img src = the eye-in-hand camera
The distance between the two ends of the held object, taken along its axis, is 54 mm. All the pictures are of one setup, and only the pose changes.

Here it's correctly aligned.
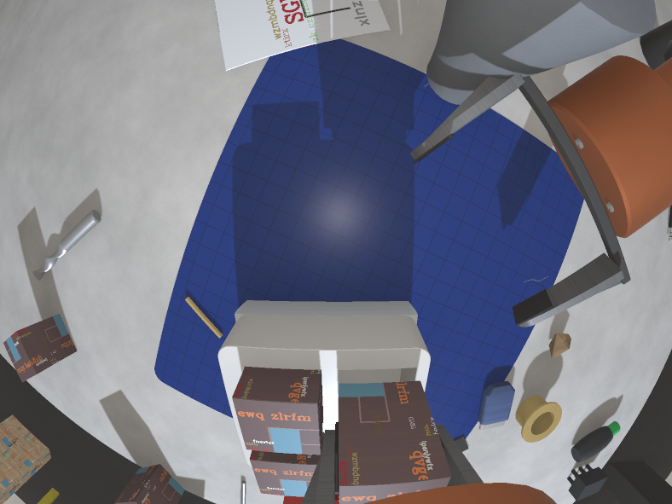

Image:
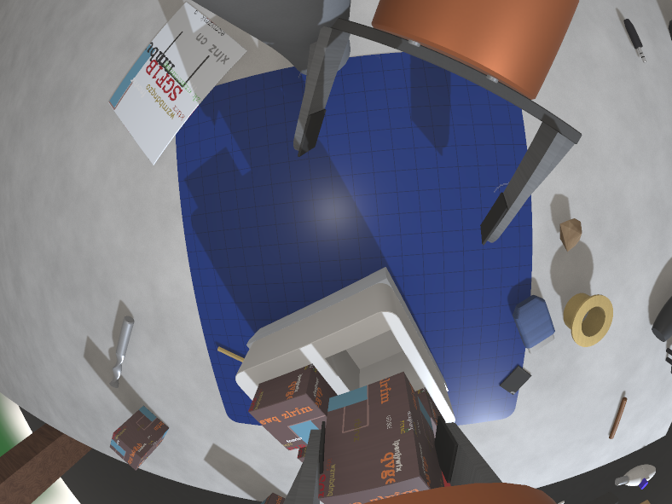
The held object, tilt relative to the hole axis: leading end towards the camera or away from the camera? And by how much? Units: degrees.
Away, 0.3°
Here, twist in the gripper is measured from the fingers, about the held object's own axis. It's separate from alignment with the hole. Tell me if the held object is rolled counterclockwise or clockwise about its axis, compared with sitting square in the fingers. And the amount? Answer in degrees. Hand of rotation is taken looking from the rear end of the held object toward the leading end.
Counterclockwise, 28.3°
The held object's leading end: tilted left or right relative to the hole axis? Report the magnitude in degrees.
Right, 0.1°

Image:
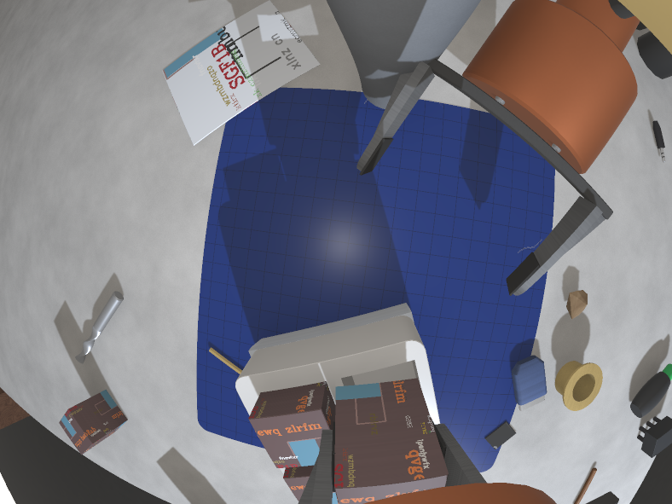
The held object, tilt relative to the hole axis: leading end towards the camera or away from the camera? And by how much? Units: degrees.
Towards, 6.6°
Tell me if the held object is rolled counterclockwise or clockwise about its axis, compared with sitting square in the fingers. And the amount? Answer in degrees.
Counterclockwise, 5.6°
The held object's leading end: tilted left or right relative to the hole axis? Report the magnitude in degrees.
Left, 1.9°

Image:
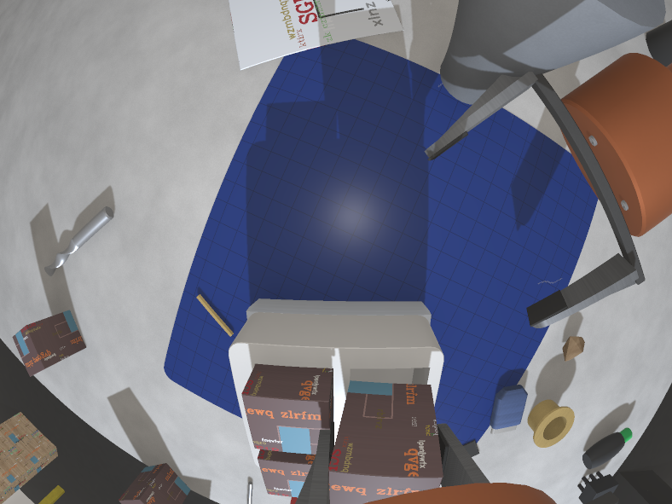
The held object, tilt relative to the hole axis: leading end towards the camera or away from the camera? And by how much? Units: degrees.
Away, 4.1°
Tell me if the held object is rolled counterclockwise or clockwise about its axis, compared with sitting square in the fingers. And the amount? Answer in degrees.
Clockwise, 0.3°
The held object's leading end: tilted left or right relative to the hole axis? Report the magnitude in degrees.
Right, 6.2°
